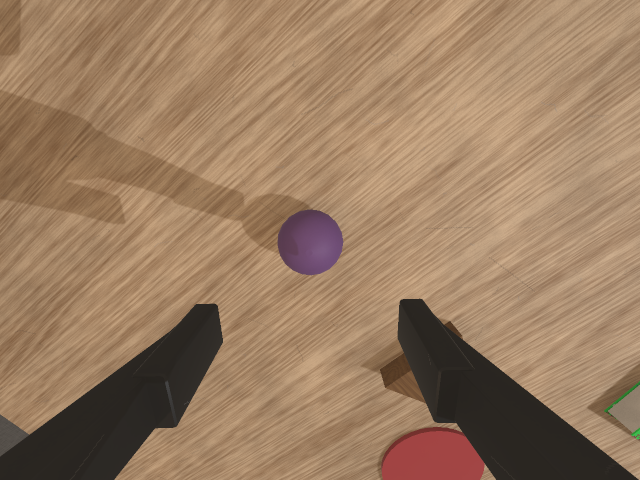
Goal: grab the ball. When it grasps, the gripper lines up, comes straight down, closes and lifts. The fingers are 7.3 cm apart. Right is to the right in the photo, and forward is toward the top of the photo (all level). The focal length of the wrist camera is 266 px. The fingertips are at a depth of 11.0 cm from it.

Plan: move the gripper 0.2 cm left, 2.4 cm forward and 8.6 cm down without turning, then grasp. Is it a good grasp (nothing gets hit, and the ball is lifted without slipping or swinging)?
Yes

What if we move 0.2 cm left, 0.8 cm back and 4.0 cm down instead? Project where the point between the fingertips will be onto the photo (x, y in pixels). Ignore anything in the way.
(308, 293)
